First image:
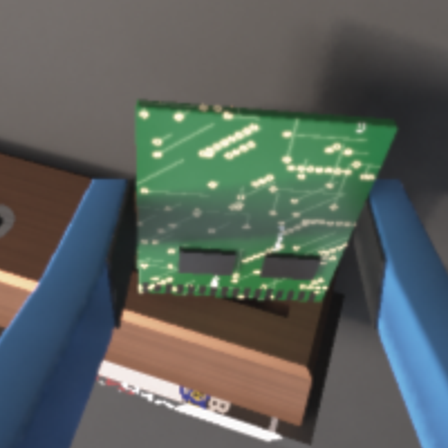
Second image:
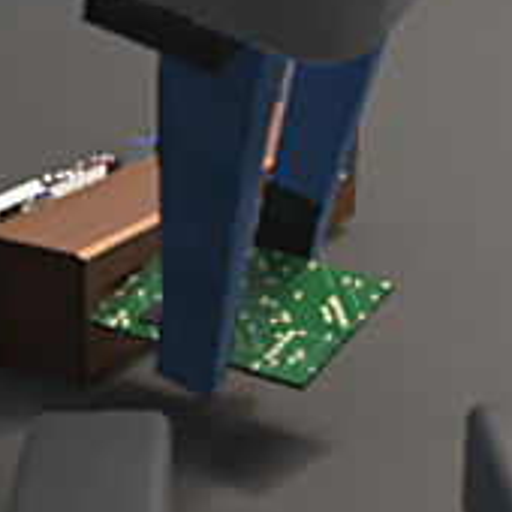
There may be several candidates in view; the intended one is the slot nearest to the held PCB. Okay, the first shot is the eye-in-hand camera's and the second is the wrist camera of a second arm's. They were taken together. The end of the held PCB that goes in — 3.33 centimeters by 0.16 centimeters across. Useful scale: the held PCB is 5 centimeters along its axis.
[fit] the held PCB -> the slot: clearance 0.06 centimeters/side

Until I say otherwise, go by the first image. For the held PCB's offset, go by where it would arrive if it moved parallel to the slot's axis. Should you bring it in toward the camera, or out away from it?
Out away from it
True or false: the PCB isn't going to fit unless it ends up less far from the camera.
False
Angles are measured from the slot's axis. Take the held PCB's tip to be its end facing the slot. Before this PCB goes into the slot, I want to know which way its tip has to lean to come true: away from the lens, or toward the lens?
Toward the lens
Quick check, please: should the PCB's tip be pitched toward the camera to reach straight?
Yes
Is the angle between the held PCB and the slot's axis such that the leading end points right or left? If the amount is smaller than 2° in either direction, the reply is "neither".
left
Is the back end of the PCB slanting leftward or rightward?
It slants rightward.
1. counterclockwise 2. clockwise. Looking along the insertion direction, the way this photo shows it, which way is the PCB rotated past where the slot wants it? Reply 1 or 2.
1
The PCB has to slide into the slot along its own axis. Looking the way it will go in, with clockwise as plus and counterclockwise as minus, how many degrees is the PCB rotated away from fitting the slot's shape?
-17°
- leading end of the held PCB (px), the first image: (230, 293)
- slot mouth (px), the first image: (200, 284)
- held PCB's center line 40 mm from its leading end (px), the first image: (258, 159)
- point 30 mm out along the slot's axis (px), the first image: (194, 188)
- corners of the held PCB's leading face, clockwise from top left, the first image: (139, 284), (319, 294), (320, 302), (138, 292)
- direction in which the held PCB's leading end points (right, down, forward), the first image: [-0.11, 0.67, 0.74]
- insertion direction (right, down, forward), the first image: [-0.02, 0.69, 0.73]
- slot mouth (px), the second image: (148, 268)
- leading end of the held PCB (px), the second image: (139, 275)
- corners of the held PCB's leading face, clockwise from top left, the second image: (88, 318), (185, 228), (186, 234), (89, 324)
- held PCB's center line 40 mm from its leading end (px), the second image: (306, 322)
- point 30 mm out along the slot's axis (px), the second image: (277, 297)
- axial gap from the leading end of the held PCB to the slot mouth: 1.7 mm
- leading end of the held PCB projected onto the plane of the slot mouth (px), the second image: (132, 273)
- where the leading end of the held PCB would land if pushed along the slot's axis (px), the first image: (230, 297)
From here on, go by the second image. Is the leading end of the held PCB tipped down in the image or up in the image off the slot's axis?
up
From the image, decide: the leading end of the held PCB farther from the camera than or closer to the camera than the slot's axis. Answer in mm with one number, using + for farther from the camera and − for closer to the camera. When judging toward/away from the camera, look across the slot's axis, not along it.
-6.1
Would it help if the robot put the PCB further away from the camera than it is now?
Yes
